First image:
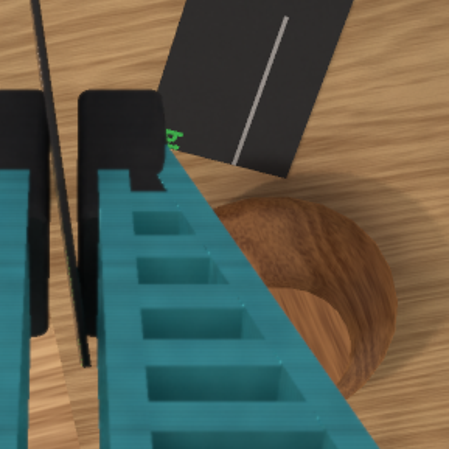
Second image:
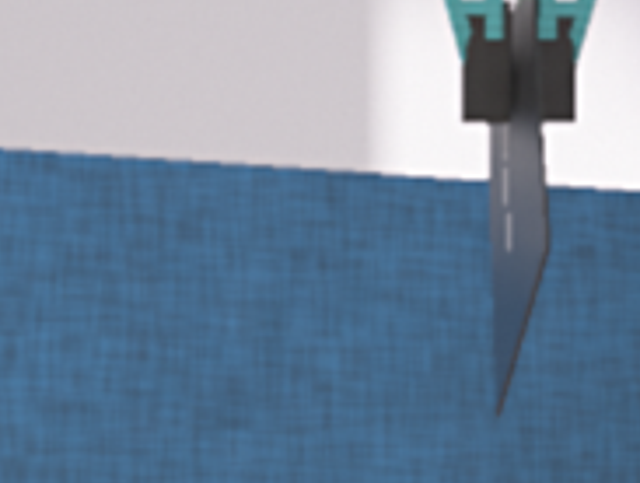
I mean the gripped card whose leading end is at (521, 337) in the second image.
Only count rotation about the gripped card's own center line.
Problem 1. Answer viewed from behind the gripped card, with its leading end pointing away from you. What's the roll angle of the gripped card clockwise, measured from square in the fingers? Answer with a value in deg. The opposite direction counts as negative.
-8
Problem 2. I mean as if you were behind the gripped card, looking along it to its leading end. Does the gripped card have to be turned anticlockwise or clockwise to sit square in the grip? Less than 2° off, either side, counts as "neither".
clockwise
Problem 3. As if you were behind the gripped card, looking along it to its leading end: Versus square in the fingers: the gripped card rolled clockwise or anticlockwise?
anticlockwise
